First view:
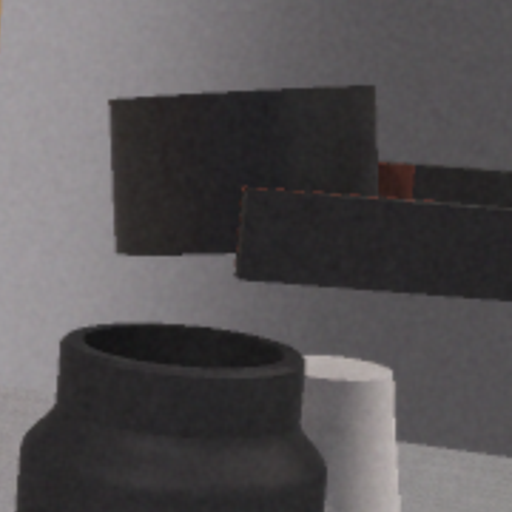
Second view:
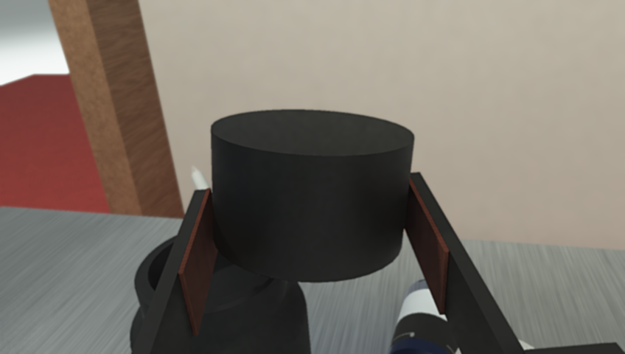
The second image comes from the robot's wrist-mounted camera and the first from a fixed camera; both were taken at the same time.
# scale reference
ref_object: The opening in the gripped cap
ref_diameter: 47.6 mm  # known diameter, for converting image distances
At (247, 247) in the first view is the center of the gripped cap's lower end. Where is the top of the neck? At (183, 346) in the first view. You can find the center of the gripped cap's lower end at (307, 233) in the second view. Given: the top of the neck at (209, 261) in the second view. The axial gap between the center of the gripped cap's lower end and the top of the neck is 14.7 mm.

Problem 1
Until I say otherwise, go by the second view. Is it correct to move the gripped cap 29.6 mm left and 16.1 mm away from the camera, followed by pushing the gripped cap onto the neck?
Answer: Not yet. Tilt the gripped cap's top 8° left and 6° towards the camera, pivoting on its leading end. Then make that move, and push it straight on.
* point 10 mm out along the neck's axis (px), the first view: (188, 293)
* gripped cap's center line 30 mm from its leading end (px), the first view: (241, 93)
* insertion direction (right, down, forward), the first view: [-0.07, 0.97, 0.24]
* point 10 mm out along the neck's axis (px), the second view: (204, 234)
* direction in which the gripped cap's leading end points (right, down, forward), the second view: [-0.05, 0.95, 0.32]
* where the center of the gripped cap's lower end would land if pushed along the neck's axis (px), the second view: (311, 276)
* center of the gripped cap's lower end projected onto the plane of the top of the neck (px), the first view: (240, 320)
